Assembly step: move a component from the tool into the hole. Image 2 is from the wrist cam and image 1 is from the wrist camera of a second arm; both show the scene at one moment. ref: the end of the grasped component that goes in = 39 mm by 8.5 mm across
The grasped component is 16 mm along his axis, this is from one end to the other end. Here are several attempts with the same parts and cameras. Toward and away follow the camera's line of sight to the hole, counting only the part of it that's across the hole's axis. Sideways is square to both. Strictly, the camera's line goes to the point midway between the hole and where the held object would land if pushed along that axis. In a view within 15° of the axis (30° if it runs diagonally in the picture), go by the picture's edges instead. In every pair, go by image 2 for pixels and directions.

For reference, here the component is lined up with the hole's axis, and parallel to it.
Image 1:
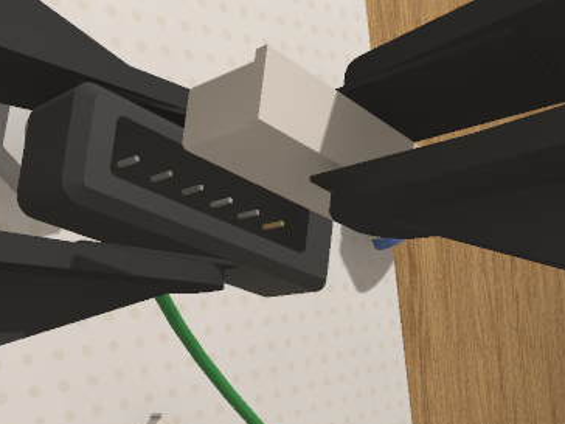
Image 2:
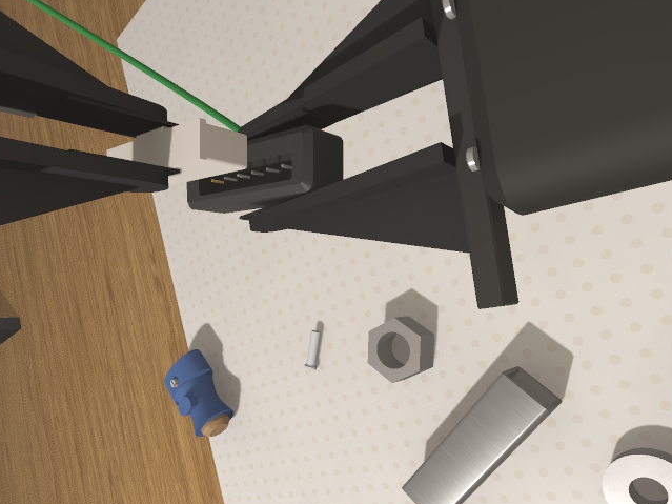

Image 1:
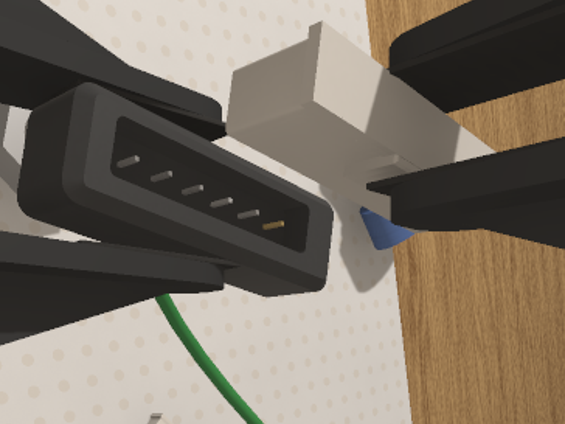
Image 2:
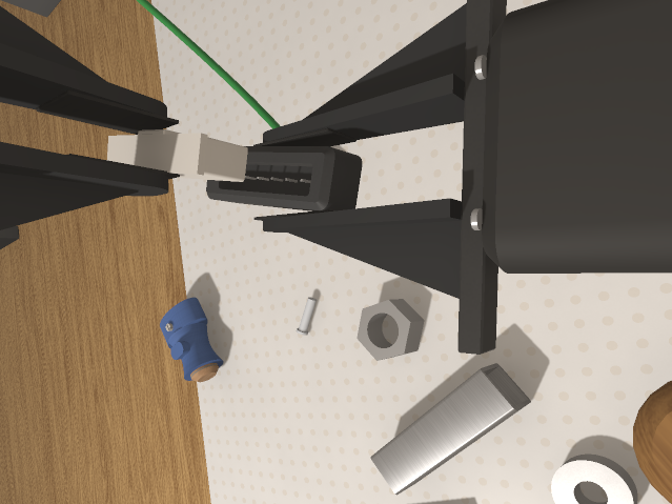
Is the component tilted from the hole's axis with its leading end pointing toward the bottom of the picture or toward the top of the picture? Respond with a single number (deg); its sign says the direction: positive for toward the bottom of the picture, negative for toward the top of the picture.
0
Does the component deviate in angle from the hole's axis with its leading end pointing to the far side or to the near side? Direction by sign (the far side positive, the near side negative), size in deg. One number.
0
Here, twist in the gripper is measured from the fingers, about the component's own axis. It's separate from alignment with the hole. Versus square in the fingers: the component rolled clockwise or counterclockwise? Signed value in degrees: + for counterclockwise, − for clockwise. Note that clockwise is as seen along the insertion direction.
-10
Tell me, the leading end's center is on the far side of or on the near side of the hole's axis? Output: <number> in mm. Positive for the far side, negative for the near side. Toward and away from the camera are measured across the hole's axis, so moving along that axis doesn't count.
-0.1
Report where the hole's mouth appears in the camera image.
x=261, y=177
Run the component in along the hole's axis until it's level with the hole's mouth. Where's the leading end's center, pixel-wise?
x=261, y=176

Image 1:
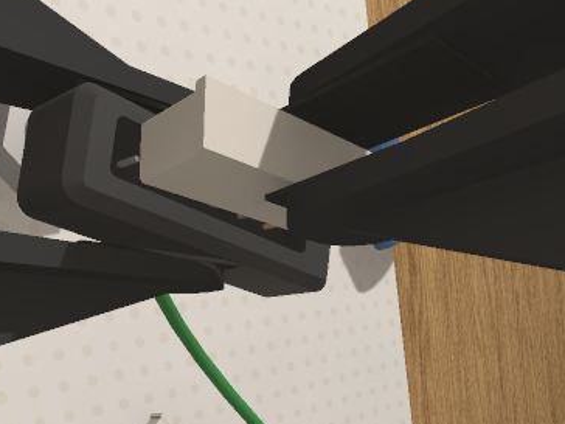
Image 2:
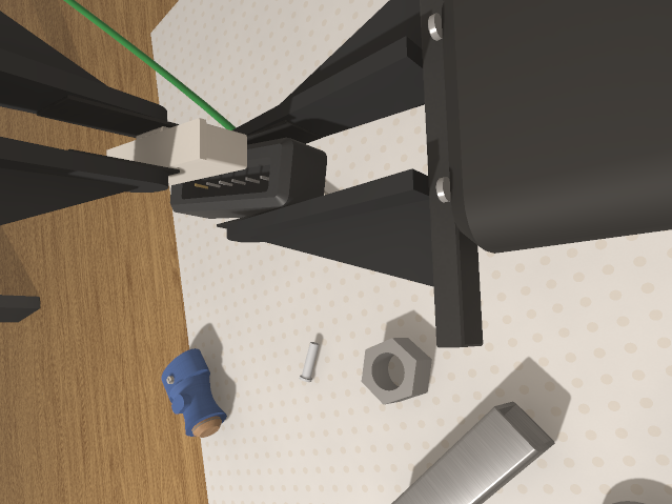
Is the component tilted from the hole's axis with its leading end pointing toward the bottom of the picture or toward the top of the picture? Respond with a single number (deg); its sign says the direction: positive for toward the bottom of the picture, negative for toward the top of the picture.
-3
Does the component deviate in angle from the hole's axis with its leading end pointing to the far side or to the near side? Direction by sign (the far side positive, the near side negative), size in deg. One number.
4
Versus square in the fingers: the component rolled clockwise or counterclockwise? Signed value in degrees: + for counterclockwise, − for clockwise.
0
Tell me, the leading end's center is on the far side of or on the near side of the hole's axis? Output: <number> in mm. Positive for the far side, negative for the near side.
-0.8
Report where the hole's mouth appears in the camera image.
x=221, y=180
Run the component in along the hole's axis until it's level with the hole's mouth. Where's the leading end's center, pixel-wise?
x=225, y=171

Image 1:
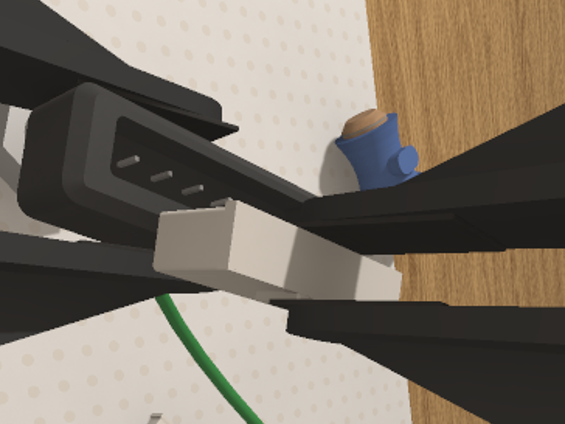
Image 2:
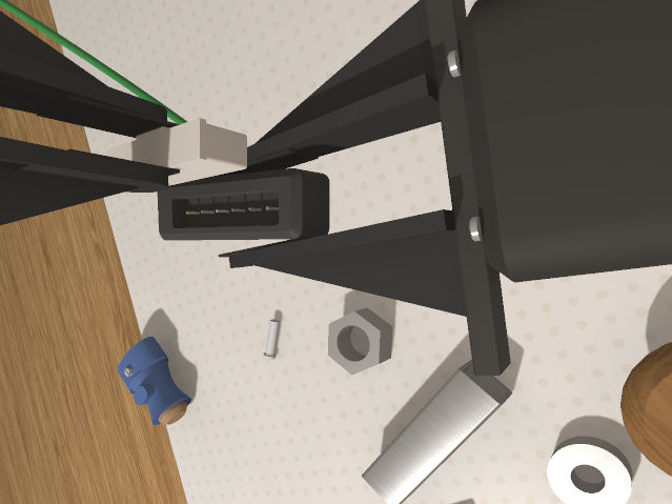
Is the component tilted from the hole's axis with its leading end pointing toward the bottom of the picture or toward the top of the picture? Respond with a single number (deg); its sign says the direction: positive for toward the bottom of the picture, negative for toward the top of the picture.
3
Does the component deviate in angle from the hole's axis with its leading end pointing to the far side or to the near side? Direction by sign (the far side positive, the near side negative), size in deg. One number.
-7
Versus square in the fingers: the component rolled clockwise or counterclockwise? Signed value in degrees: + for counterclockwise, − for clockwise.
0
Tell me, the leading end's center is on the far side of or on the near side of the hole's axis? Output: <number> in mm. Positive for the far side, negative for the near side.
6.2
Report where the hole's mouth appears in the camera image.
x=221, y=210
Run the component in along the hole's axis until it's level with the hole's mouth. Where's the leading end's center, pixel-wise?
x=208, y=165
